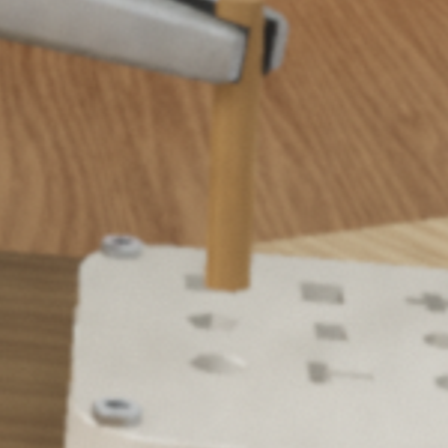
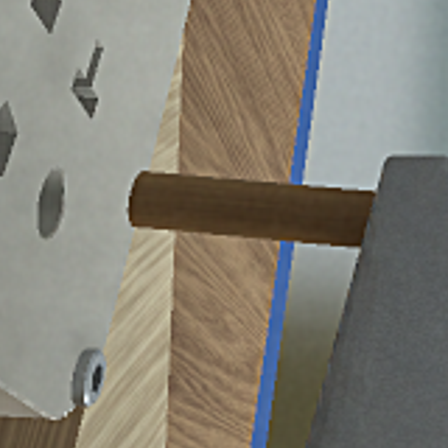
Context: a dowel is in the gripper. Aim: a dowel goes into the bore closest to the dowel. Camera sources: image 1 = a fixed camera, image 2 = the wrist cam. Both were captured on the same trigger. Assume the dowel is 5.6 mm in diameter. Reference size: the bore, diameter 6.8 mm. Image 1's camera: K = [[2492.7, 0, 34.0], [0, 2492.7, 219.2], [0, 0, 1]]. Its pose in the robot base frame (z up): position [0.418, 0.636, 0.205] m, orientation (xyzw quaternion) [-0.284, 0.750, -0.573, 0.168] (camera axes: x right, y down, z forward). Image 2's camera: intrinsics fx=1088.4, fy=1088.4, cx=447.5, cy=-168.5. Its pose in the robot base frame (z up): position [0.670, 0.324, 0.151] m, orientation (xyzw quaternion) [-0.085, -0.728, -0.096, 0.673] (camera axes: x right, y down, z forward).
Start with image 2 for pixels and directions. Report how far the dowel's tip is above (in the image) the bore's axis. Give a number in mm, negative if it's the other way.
0.8

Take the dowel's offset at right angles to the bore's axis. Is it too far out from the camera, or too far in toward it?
Too far in toward the camera, 1.1 mm.

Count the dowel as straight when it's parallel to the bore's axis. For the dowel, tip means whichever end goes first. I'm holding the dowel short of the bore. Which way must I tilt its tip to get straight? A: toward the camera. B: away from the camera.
A

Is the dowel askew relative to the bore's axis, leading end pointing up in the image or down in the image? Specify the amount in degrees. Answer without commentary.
2.0 deg up
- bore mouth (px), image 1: (216, 363)
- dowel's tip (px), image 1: (227, 285)
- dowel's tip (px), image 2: (139, 198)
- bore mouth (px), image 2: (52, 202)
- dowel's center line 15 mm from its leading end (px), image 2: (278, 211)
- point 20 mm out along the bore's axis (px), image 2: (237, 212)
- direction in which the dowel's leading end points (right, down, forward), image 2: [-0.99, -0.04, 0.13]
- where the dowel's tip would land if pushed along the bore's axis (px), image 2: (49, 194)
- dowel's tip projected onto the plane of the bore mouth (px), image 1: (219, 360)
